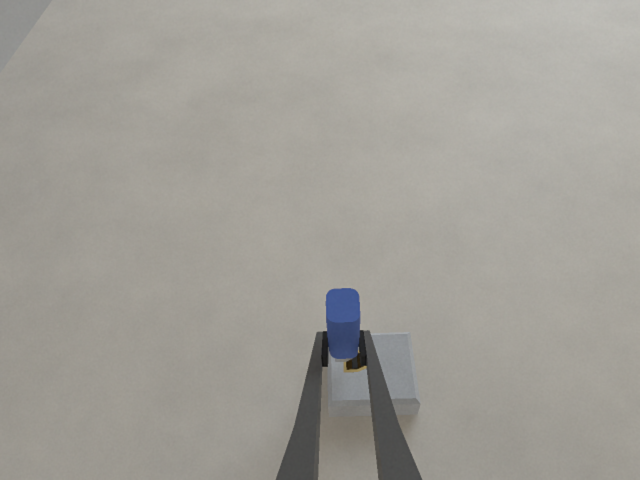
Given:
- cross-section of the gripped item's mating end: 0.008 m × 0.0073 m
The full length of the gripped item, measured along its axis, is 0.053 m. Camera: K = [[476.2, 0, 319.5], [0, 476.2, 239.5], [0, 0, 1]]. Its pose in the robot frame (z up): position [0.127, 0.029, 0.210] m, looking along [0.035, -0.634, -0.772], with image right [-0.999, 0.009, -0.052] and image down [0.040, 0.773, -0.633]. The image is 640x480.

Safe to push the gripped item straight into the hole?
No. Swing the gripped item's tail end 9° away from the camera, pivoting on its bottom. Shift the gripped item 4.8 mm right. Then slide it straight in.

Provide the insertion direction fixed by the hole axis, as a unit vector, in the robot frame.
[0.00, 0.00, -1.00]

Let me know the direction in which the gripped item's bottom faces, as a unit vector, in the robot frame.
[0.00, -0.16, -0.99]

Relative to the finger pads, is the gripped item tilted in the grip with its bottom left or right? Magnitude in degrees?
0°
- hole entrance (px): (354, 360)
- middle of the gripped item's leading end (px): (343, 352)
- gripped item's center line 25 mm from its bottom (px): (343, 333)
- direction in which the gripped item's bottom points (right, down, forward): [0.05, 0.50, 0.86]
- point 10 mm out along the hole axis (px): (354, 350)
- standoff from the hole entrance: 8.0 mm
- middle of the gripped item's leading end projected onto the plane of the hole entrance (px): (343, 360)
